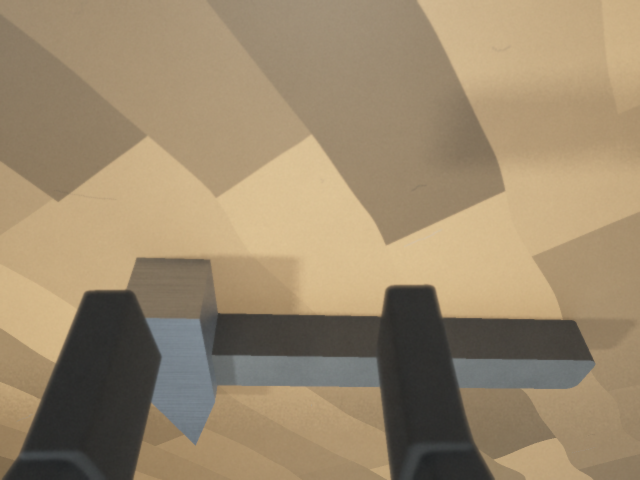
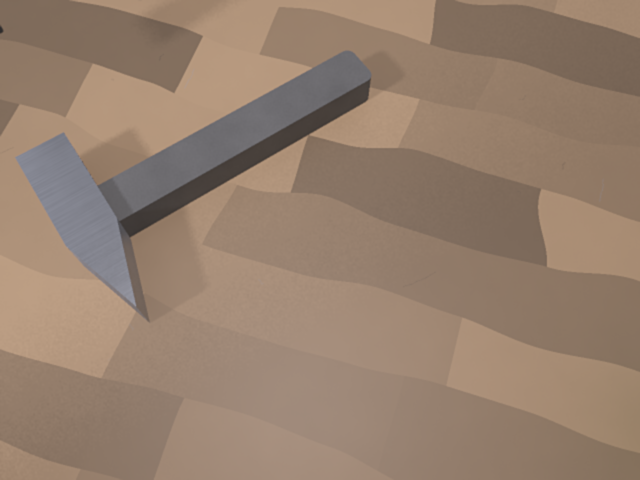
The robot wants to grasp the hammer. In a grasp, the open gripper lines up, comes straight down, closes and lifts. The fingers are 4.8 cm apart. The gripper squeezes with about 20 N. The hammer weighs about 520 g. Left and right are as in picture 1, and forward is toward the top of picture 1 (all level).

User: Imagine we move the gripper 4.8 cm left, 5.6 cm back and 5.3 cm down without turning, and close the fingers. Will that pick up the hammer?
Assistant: Yes.

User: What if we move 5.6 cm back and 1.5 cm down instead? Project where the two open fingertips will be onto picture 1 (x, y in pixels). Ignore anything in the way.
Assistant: (204, 390) and (359, 387)

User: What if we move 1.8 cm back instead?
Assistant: (168, 370) and (373, 366)

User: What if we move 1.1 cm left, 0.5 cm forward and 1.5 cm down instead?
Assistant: (107, 259) and (323, 256)

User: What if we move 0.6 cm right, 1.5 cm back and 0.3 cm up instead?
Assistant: (190, 373) and (402, 369)

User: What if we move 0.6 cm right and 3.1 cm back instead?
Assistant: (205, 396) and (394, 393)

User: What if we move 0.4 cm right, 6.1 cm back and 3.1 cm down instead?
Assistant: (225, 354) and (365, 352)

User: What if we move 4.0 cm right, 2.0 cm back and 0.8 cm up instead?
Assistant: (340, 404) and (549, 400)

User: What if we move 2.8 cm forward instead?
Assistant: (107, 227) and (394, 223)
